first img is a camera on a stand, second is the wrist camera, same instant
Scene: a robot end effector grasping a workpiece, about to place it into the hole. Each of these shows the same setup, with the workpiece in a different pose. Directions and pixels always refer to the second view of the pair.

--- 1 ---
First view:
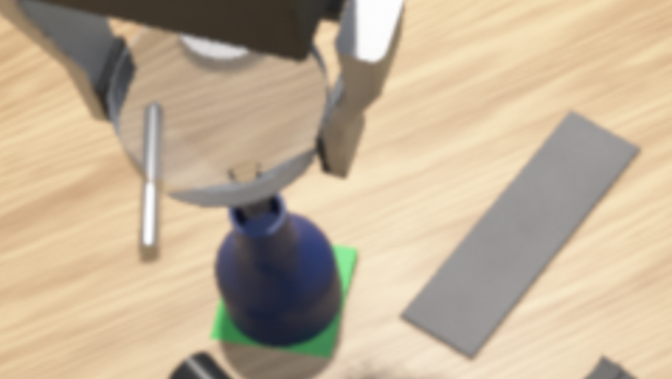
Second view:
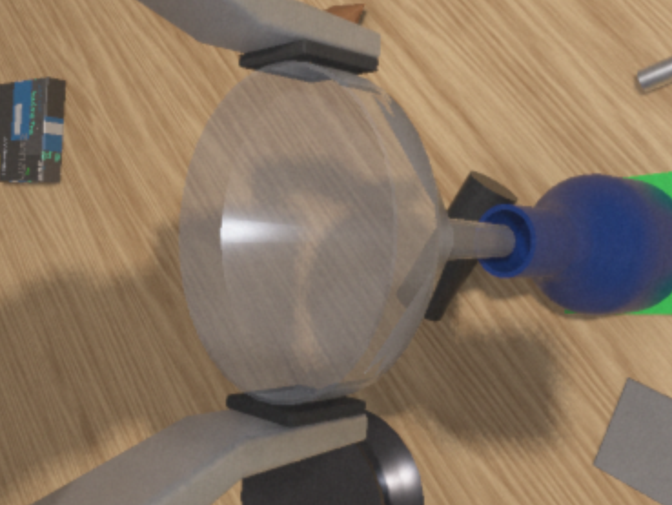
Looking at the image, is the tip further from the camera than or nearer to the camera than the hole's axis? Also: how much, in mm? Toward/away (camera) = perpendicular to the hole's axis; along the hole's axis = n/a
0 mm
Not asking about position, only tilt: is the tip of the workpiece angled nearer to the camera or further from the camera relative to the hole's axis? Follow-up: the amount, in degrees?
0.0°
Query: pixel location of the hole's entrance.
(503, 241)

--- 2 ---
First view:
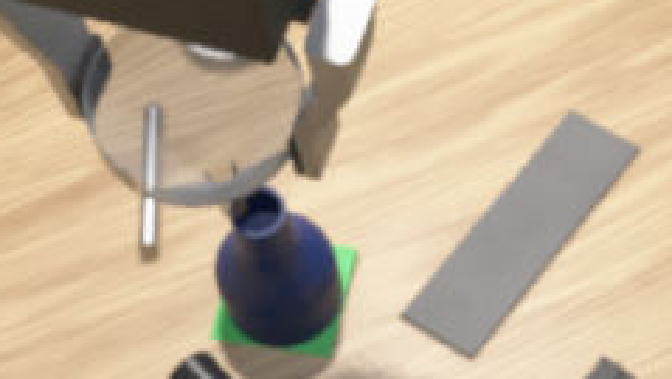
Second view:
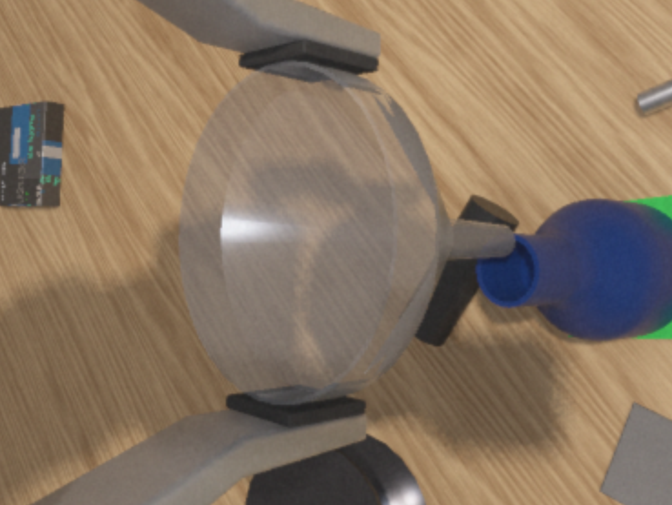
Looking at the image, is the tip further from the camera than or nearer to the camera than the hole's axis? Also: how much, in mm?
further, 1 mm
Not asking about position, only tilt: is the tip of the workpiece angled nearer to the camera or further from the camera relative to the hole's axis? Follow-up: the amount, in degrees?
0.0°
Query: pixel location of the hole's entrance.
(506, 270)

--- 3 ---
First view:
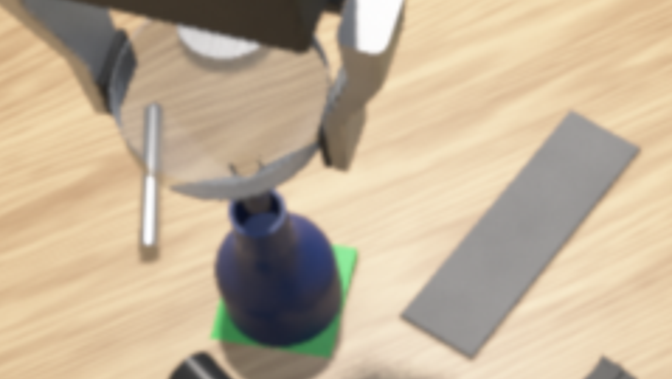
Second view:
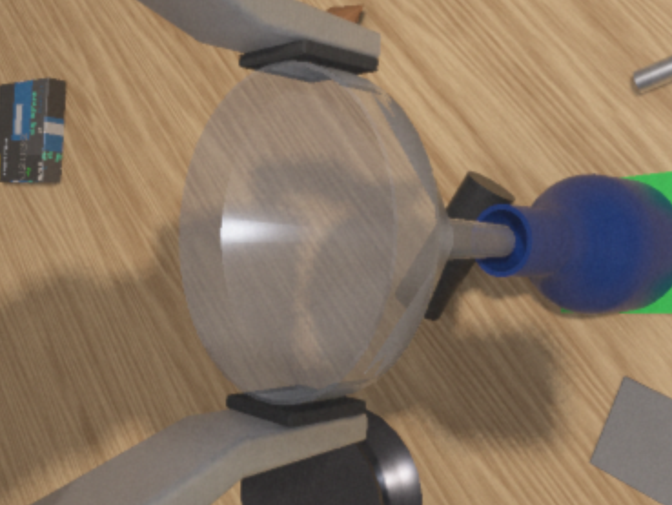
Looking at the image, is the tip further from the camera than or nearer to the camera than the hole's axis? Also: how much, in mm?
nearer, 2 mm
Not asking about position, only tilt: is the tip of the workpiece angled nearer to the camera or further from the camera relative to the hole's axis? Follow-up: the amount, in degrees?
0.0°
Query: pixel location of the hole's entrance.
(500, 240)
